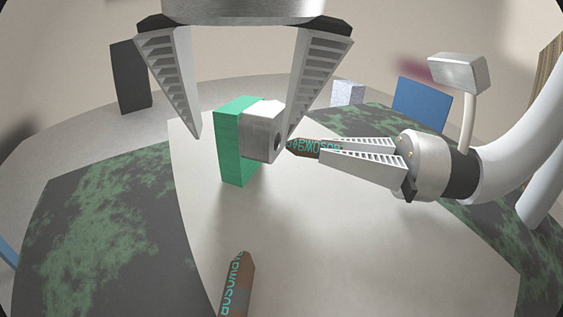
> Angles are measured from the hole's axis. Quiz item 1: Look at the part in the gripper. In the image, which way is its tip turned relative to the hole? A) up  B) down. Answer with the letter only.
B

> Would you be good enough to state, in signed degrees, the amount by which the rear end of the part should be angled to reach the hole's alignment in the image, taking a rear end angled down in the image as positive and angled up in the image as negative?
+4°

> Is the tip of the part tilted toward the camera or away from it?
toward

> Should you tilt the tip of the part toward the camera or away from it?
away
